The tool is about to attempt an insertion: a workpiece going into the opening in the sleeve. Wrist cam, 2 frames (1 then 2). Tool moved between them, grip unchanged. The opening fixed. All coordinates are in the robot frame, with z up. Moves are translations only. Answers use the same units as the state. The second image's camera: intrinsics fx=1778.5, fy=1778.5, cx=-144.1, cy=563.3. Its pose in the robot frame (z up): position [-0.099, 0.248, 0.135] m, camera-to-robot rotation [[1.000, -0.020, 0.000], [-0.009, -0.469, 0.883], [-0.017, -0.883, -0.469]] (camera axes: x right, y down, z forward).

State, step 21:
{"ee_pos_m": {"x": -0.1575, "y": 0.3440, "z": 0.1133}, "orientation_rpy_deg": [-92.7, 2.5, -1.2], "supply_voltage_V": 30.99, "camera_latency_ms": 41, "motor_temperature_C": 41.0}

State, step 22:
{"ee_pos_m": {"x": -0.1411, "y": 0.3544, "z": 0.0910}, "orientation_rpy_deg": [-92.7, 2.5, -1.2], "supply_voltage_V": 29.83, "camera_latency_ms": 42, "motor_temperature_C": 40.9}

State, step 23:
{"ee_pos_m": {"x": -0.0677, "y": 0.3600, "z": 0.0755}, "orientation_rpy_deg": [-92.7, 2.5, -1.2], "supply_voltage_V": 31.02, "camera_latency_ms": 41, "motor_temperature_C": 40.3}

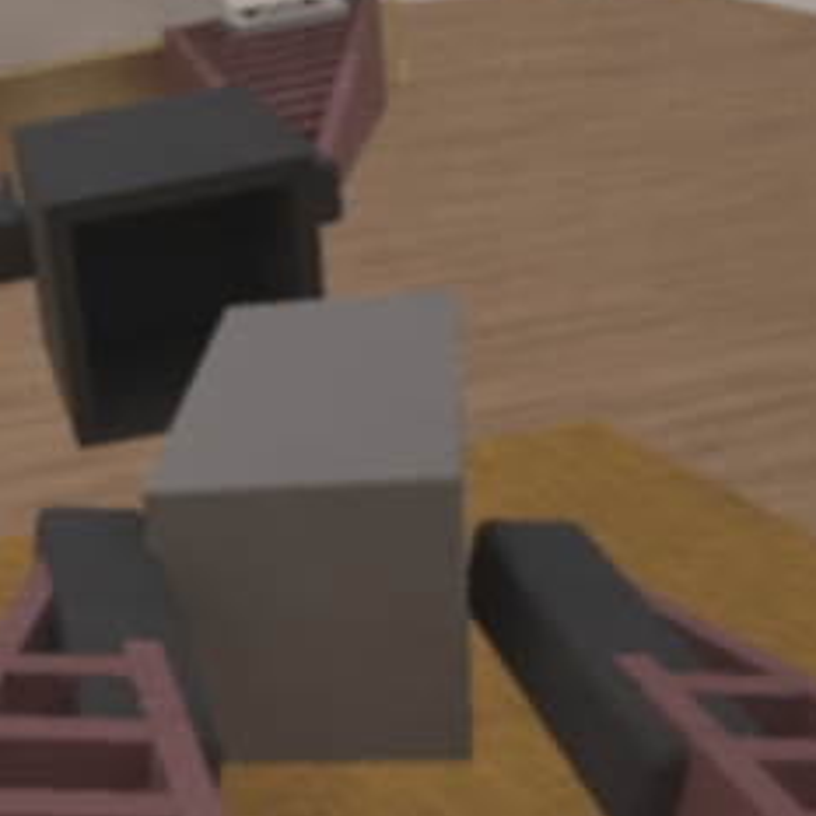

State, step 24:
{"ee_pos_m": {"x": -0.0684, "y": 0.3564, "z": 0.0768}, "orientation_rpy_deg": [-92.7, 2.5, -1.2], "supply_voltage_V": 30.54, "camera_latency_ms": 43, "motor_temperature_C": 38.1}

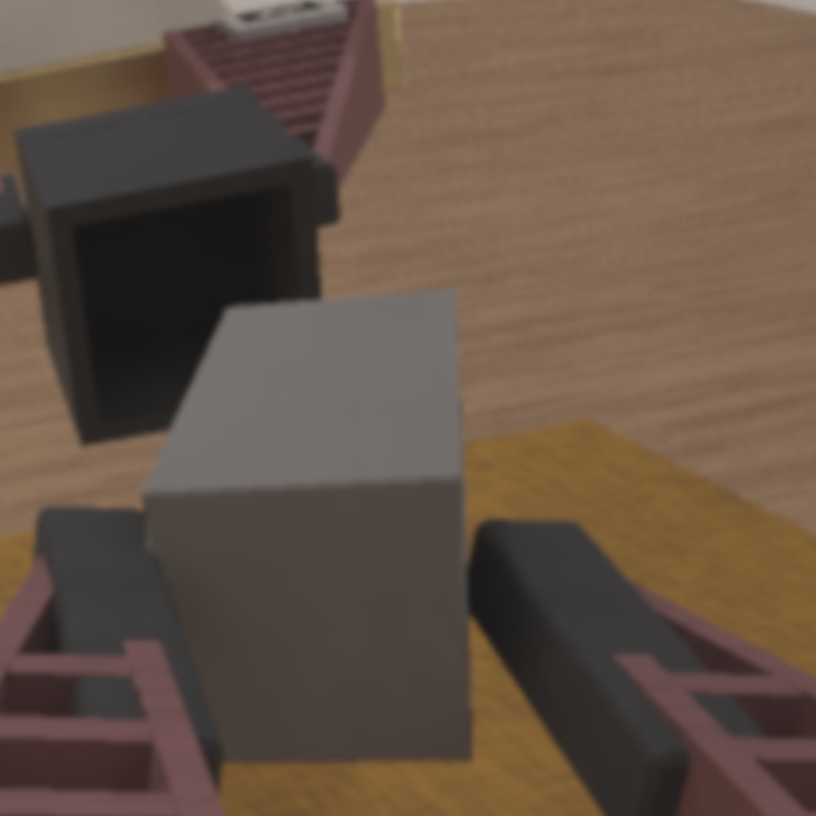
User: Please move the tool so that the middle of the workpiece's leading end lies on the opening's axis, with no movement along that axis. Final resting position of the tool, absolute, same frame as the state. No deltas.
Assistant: {"x": -0.0771, "y": 0.3563, "z": 0.0764}
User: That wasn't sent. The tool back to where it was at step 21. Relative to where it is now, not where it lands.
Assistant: {"x": -0.0891, "y": -0.0124, "z": 0.0365}
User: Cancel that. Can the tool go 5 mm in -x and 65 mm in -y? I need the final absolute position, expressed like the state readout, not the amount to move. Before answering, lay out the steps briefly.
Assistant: Now at {"x": -0.0684, "y": 0.3564, "z": 0.0768}
Move by {"x": -0.0050, "y": -0.0650, "z": 0.0000}
x: -0.0684 - 0.0050 = -0.0734
y: 0.3564 - 0.0650 = 0.2914
z: 0.0768 + 0.0000 = 0.0768
=> {"x": -0.0734, "y": 0.2914, "z": 0.0768}
